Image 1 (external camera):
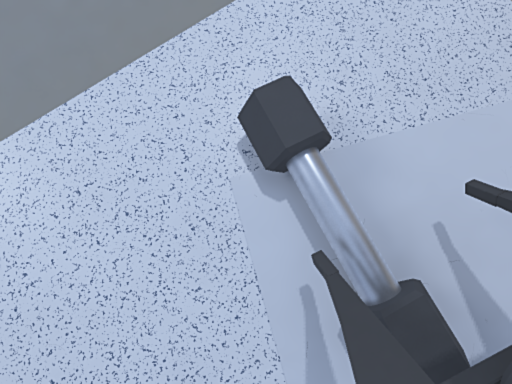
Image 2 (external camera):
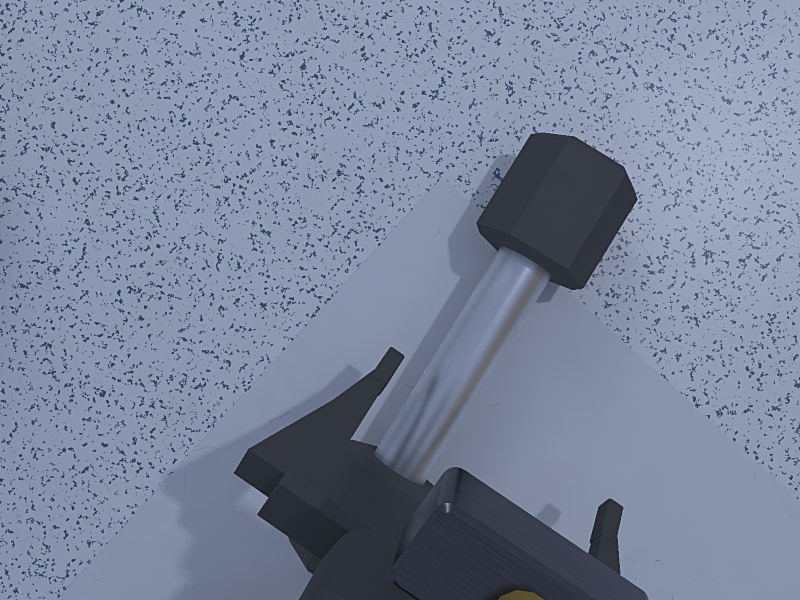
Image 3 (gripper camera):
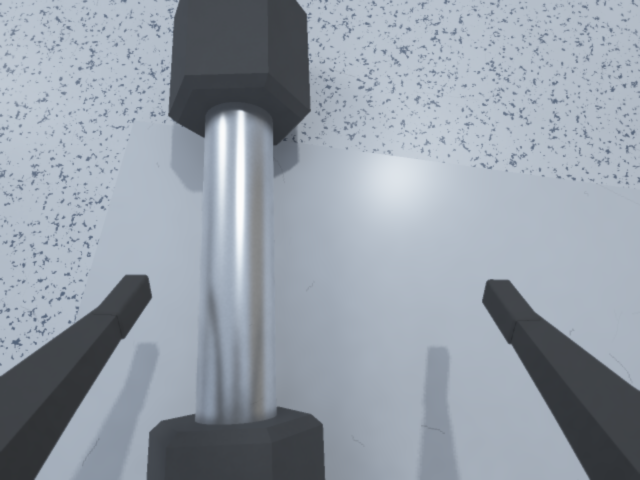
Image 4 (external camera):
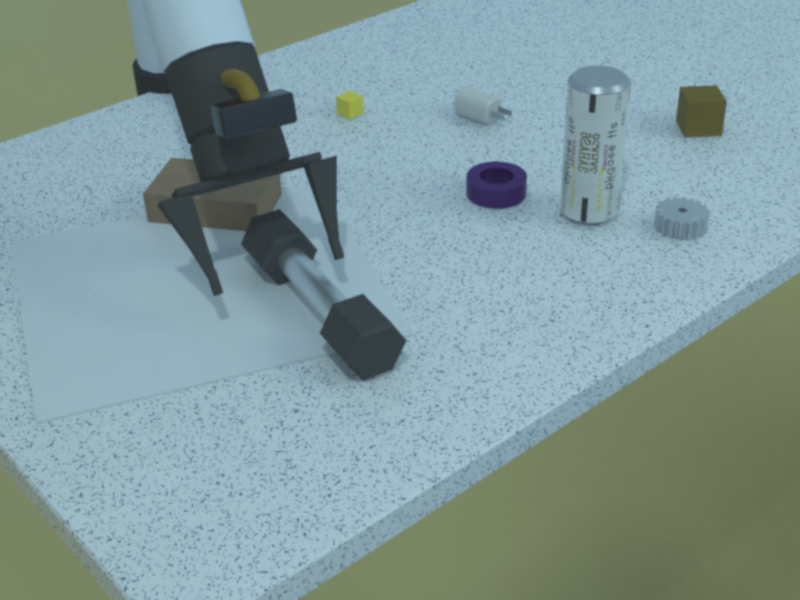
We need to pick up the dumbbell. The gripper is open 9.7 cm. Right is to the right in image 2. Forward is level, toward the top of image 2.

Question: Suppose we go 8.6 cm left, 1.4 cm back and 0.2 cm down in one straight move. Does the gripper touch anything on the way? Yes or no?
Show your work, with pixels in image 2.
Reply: Path of the gripper's tip: [502, 431] to [285, 467]
Height above the table: 3.6 cm to 3.5 cm
After 7.2 cm, a finger hits the dumbbell at [418, 536].
Answer: Yes
